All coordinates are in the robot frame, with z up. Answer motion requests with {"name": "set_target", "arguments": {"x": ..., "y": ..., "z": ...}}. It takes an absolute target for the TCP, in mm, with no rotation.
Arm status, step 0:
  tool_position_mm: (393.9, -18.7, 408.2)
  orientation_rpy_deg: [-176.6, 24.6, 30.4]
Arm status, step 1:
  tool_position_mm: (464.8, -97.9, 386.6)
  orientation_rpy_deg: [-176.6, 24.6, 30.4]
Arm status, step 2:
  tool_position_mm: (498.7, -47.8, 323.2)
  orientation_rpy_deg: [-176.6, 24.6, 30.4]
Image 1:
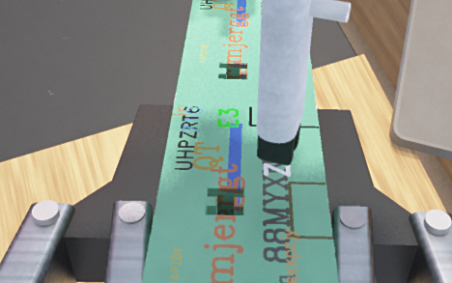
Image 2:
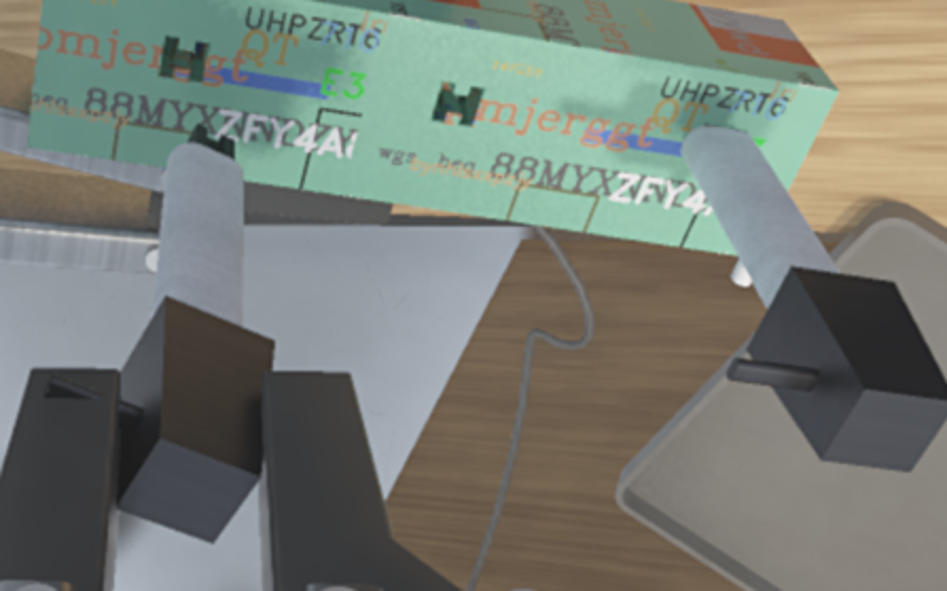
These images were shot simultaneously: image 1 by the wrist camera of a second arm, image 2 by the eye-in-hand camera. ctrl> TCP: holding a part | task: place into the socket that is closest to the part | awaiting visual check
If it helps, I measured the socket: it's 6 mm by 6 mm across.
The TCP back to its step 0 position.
{"name": "set_target", "arguments": {"x": 393.9, "y": -18.7, "z": 408.2}}

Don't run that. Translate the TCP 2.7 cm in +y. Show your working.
Now at (498.7, -47.8, 323.2)
Move by (0.0, 27.0, 0.0)
x: 498.7 + 0.0 = 498.7
y: -47.8 + 27.0 = -20.8
z: 323.2 + 0.0 = 323.2
So: {"name": "set_target", "arguments": {"x": 498.7, "y": -20.8, "z": 323.2}}
